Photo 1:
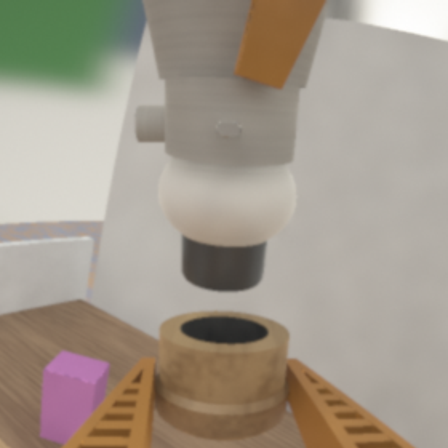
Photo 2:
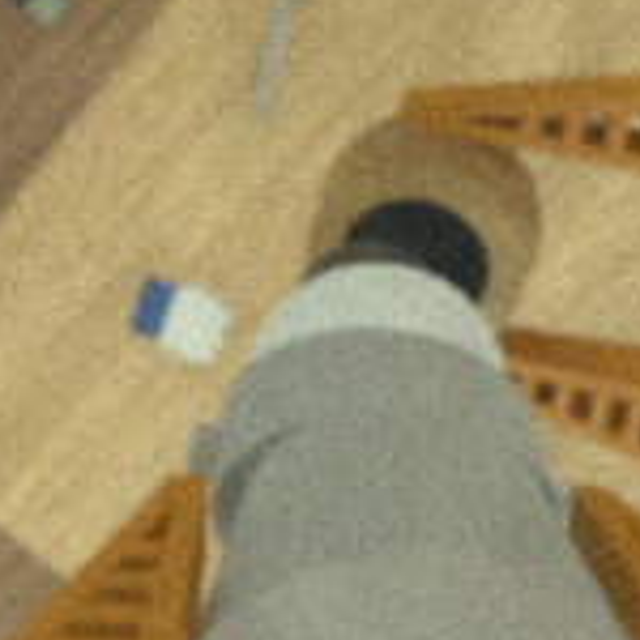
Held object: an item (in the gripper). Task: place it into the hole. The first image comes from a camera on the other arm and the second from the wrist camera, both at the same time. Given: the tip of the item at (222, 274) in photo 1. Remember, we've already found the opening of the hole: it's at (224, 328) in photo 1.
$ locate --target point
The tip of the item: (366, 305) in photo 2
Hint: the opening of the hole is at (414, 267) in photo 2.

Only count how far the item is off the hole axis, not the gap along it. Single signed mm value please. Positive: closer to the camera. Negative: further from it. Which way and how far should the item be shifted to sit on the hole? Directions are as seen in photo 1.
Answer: 4.9
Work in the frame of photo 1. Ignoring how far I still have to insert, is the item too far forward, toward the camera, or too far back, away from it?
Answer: It's too far back.
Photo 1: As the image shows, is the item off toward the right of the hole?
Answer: No
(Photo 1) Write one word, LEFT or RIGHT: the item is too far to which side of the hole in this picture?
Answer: LEFT
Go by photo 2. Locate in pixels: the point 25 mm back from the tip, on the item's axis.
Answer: (376, 399)
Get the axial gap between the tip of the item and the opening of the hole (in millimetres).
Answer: 13.6
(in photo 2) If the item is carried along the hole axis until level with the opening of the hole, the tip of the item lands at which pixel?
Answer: (381, 265)
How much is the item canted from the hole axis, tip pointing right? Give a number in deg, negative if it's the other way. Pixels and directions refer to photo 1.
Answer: -2
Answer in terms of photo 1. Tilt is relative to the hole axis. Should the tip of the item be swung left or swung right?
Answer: It should be swung right.
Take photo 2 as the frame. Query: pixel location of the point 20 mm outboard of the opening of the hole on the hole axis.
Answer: (393, 328)
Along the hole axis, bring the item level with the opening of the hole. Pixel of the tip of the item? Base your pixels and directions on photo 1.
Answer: (220, 323)
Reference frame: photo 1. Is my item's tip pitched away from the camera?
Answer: Yes.
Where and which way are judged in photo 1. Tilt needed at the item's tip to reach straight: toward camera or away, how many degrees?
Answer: Toward, 13°
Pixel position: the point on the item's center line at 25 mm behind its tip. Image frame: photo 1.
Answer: (227, 183)
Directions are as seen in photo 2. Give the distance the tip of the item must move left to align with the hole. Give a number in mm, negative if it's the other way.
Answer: -4.8
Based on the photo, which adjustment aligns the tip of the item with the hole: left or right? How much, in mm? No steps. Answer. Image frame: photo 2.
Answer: 4.8 mm right
